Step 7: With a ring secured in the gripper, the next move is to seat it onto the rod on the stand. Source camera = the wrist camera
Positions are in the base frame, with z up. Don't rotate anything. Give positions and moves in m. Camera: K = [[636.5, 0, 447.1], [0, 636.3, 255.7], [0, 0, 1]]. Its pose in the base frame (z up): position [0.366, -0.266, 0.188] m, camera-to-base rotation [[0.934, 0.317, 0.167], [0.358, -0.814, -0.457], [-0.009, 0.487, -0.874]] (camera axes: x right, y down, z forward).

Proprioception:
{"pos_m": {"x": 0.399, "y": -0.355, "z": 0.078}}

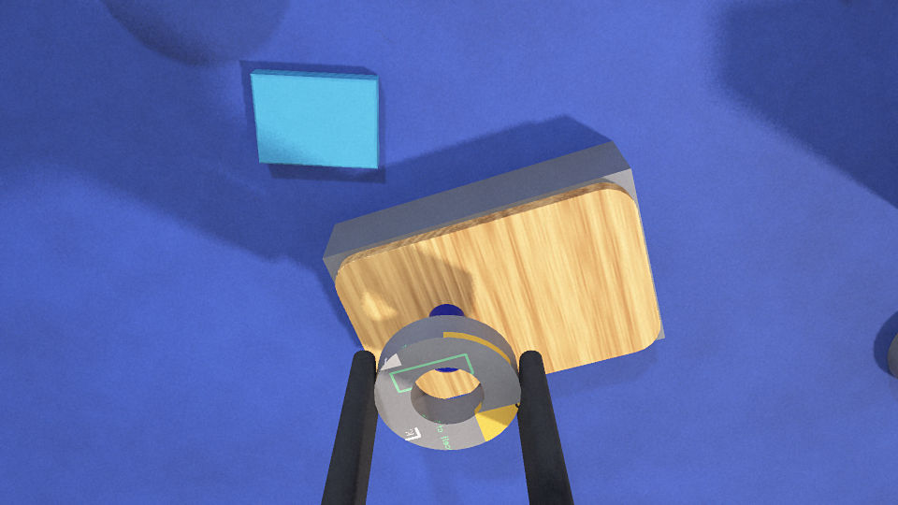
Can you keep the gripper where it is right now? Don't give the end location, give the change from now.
{"x": 0.000, "y": 0.000, "z": 0.000}
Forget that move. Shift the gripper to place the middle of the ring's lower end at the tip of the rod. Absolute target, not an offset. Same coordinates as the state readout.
{"x": 0.398, "y": -0.353, "z": 0.078}
